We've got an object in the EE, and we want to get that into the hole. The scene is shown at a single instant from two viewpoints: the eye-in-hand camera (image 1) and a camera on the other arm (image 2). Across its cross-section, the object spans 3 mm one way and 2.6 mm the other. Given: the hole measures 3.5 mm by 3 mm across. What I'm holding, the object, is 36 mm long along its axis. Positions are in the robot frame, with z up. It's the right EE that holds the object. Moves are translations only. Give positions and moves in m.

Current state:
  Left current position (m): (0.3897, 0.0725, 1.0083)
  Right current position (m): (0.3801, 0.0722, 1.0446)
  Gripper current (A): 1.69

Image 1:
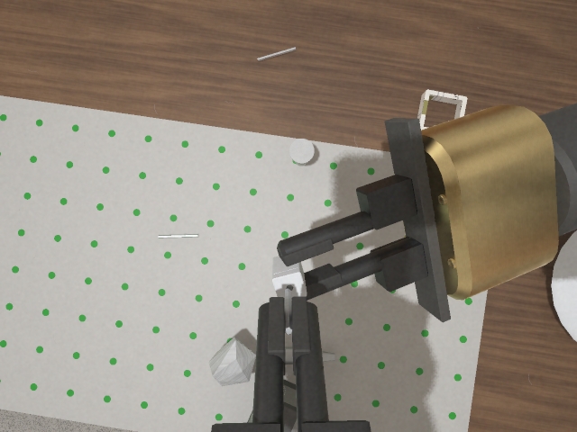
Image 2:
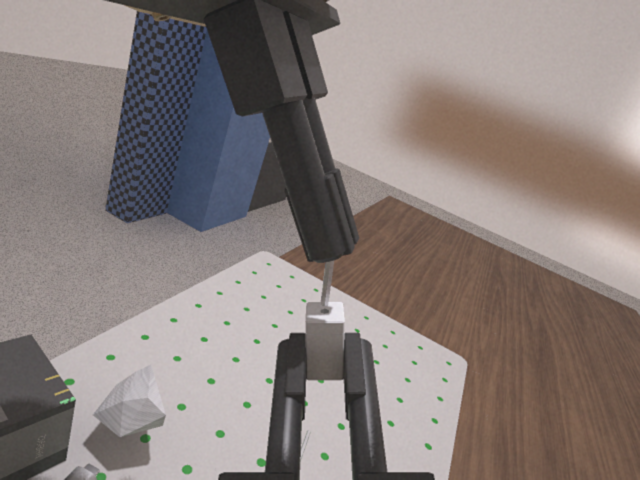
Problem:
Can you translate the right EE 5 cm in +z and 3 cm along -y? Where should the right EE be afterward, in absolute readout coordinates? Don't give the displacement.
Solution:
(0.3801, 0.0422, 1.0946)
